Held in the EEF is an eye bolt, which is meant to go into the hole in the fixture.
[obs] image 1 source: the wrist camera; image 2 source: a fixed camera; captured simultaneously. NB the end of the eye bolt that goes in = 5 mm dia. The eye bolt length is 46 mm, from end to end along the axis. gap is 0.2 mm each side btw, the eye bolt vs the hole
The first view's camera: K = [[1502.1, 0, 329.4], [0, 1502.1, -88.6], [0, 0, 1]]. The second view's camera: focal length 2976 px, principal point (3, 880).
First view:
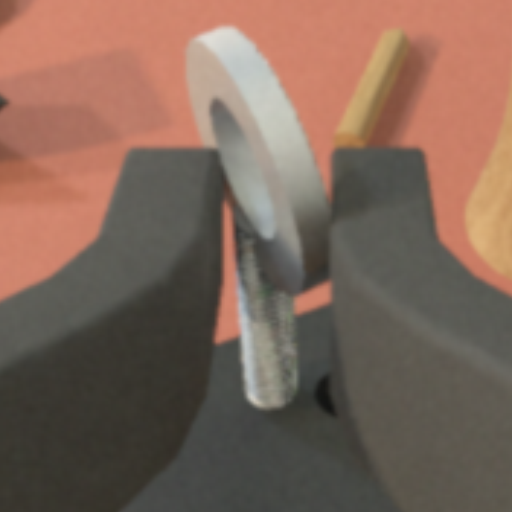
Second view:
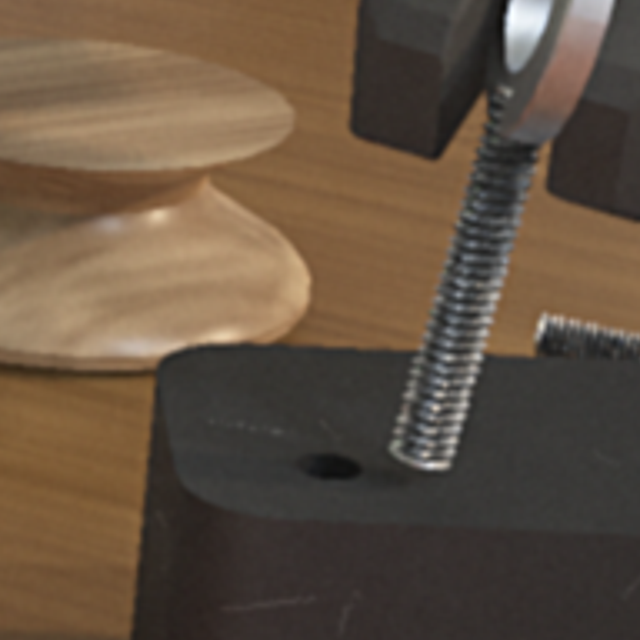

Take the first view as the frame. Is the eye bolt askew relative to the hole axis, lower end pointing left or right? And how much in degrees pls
right, 4 degrees
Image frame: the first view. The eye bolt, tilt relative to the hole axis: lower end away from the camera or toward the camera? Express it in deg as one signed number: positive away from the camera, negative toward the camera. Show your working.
Lower end at (271, 385)
30 mm back along its center line: (261, 203)
If it were straight, that would be at (295, 156)
The difference has a component of 46.7 px toward the camera
At about 8.86 px/mm, that's 46.7 / 8.86 = 5.3 mm
Its tail end leans asin(5.3 / 30) = 10° that way, so its lower end points away from the camera
=> 10
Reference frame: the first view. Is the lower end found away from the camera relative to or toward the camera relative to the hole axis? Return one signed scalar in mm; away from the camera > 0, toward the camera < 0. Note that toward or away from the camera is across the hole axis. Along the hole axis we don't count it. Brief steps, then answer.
The first view: lower end at (271, 385), hole at (342, 394)
The second view: lower end at (419, 460), hole at (328, 466)
Let g be the gap along the axis, d the offset away from the first view's camera, and s the offset to the right in the first view
s ≈ -6.8 mm
In the first view it looks -0.3 mm out along the axis: 0.61 g + 0.79 d + 0.03 s = -0.3
In the second view it looks 1.3 mm out along the axis: 0.92 g - 0.35 d + 0.15 s = 1.3
Solving: g = 1.9 mm, d = -1.6 mm
=> -1.6
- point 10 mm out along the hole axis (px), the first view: (352, 325)
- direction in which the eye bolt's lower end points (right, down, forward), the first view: [0.00, 0.71, 0.70]
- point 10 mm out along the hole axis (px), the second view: (344, 345)
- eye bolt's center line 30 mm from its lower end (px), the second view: (530, 73)
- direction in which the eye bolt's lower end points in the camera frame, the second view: [-0.22, 0.89, 0.41]
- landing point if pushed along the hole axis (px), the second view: (415, 483)
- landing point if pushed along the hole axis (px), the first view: (270, 398)
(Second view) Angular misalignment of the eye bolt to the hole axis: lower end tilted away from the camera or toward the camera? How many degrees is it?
toward, 8 degrees
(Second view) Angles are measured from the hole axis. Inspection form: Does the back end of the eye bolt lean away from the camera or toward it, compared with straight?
The back end leans 8° away from the camera.
